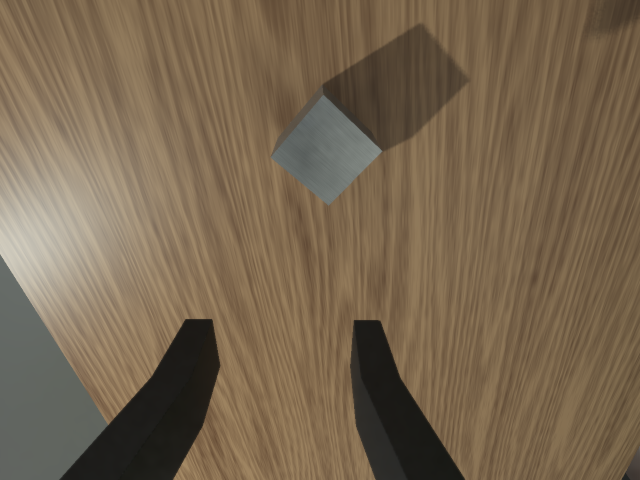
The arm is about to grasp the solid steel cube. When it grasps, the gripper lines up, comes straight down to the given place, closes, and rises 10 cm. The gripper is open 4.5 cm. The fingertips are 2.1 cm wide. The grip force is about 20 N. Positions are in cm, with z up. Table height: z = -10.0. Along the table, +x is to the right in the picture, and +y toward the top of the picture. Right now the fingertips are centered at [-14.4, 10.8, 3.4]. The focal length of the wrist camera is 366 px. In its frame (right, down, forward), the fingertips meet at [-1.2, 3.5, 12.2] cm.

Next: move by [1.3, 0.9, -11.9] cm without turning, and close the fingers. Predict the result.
It slips out as the fingers close.

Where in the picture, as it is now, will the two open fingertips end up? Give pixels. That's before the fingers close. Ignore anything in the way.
[282, 187] and [356, 188]

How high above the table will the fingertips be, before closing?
1.4 cm

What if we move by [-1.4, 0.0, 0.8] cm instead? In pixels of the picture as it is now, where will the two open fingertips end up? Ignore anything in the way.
[166, 362] and [310, 363]

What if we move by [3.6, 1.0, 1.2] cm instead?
[325, 348] and [478, 349]
